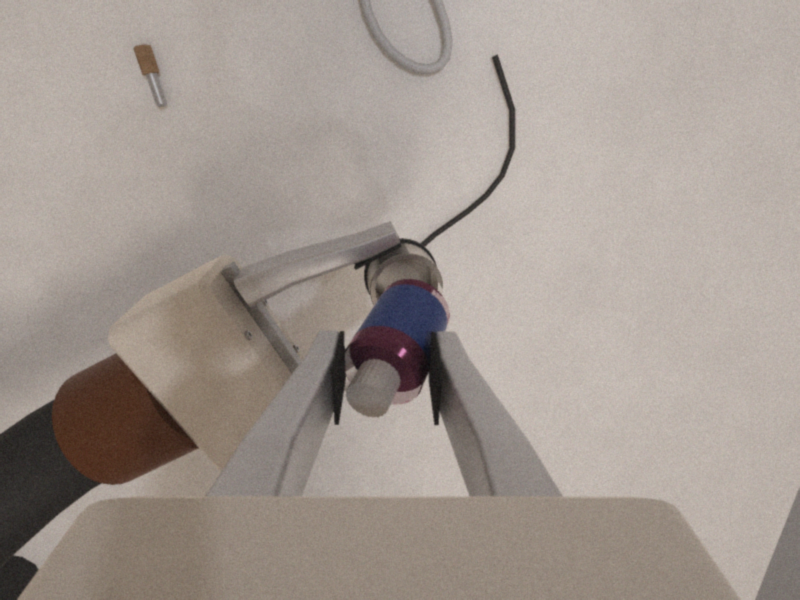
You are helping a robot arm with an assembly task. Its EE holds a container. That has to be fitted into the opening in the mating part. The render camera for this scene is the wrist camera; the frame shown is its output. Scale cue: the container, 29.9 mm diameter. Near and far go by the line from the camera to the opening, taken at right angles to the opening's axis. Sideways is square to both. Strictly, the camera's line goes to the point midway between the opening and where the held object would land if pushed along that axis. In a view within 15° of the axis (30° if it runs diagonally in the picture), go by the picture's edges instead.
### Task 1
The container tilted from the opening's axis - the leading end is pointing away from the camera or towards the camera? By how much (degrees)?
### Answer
Towards, 1 deg

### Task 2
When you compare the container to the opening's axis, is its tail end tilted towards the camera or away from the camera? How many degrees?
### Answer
Away, 1 deg

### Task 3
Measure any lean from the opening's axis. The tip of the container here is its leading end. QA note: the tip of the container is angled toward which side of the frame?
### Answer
Right

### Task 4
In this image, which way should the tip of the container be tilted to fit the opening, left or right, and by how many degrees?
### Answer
Left, 28 degrees

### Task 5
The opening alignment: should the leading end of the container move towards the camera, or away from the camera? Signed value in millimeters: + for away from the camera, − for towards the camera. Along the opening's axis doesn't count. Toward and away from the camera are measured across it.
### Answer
3.8

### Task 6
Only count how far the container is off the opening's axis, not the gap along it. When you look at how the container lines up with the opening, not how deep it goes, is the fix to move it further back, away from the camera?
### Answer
Yes

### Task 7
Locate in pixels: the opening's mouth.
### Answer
(407, 289)

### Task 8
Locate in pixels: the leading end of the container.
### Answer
(415, 307)

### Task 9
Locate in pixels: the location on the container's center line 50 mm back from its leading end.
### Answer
(373, 388)

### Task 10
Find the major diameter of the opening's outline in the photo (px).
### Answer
64 px

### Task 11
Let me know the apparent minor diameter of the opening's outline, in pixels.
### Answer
59 px

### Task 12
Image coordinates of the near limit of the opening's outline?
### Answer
(395, 261)

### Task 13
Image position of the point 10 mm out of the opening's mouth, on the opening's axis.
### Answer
(410, 296)

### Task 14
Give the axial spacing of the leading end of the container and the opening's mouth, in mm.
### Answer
32.7 mm

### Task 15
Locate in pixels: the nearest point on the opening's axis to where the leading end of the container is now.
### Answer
(418, 315)

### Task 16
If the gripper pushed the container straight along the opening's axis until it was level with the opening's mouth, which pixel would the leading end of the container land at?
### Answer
(404, 282)

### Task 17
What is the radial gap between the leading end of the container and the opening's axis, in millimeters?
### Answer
3.9 mm
